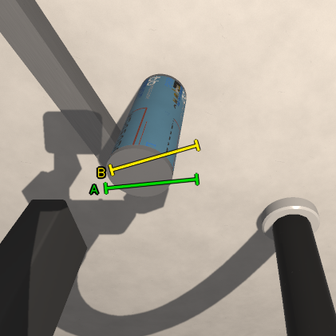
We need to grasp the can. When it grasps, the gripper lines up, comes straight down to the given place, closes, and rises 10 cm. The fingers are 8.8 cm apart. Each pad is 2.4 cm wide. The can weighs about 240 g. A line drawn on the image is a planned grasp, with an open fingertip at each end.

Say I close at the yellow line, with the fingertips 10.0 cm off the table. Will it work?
Yes.
